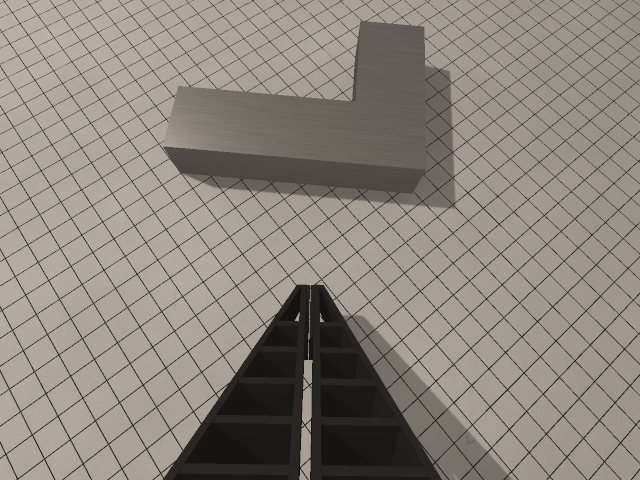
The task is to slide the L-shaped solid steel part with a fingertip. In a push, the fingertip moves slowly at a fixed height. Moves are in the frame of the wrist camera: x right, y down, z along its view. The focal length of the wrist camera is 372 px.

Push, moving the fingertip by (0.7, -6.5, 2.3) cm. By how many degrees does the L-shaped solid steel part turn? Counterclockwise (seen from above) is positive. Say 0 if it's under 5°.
0
